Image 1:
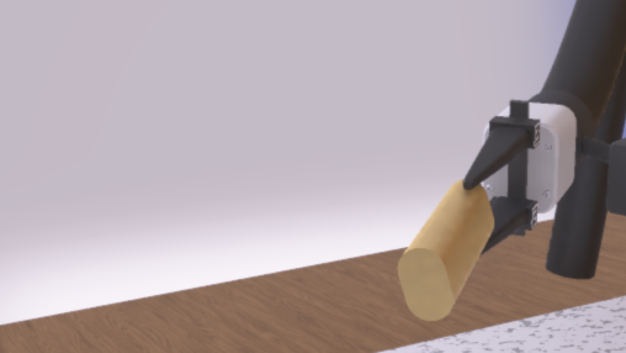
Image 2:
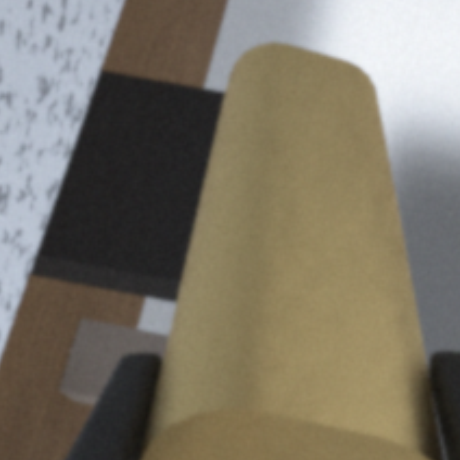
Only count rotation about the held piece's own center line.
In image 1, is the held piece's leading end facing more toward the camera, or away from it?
toward
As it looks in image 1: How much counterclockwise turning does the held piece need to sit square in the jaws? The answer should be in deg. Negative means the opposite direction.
-16
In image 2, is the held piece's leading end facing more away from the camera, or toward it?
away
